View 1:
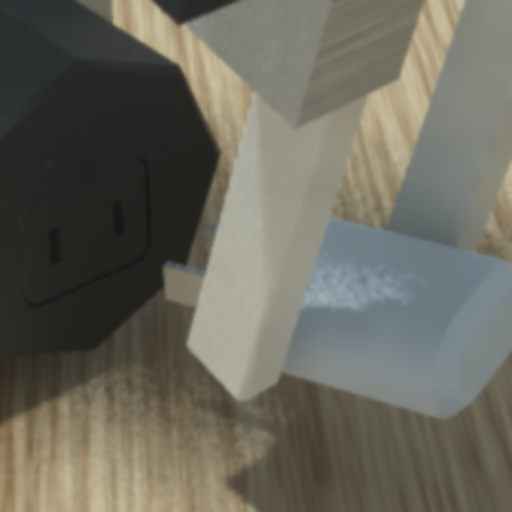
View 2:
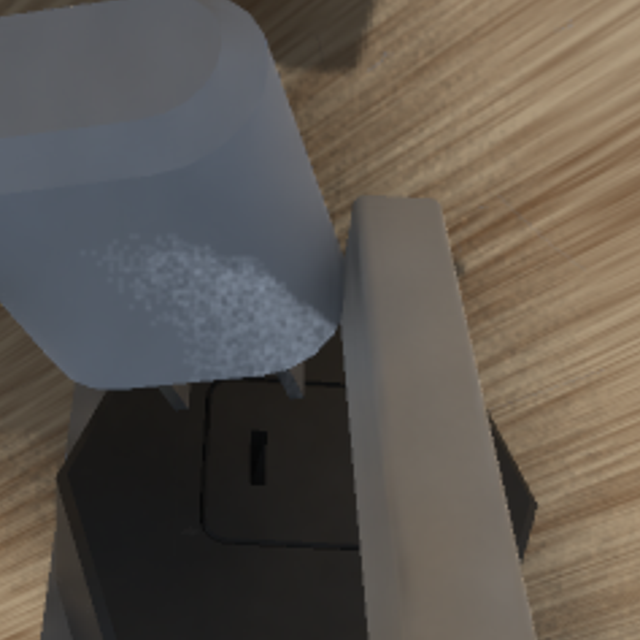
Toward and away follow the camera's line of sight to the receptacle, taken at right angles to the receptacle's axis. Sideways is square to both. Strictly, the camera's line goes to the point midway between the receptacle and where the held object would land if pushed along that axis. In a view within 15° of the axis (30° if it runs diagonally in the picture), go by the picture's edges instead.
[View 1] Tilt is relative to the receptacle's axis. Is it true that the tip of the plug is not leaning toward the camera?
No
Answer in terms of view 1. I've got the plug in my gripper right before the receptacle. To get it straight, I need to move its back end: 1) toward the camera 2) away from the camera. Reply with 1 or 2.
1
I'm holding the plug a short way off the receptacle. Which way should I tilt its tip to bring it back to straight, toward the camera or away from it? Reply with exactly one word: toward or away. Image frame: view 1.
away
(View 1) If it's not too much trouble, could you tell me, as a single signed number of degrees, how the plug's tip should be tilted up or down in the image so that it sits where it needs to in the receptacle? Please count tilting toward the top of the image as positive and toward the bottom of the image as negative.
+18°
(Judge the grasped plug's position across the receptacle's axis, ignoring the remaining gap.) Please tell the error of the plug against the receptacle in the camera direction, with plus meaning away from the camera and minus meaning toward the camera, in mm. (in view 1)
+9 mm
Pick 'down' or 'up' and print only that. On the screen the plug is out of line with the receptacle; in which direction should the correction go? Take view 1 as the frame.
down
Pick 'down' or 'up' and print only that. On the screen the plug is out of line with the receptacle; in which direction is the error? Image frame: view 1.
up
